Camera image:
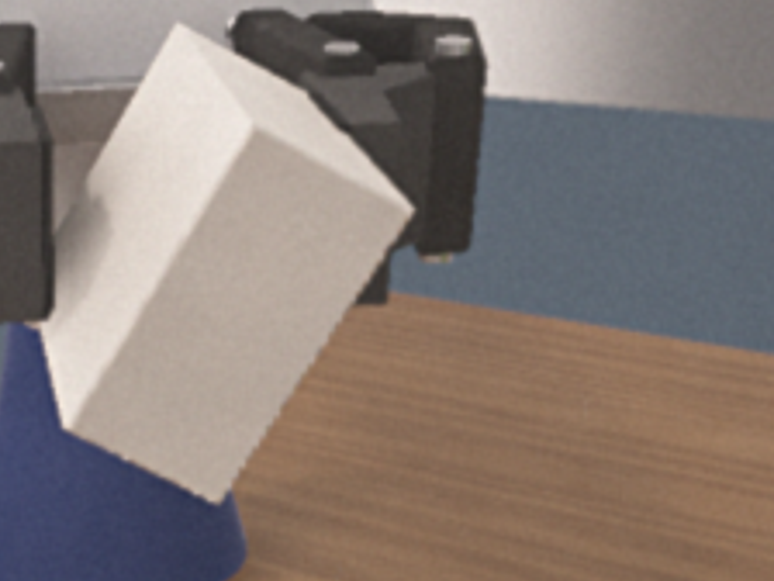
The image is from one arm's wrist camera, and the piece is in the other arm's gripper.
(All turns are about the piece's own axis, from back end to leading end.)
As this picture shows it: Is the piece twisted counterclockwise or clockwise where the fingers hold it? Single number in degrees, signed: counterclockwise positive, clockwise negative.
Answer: -30.4
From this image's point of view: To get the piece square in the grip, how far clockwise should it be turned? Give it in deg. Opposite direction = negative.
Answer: -30.4
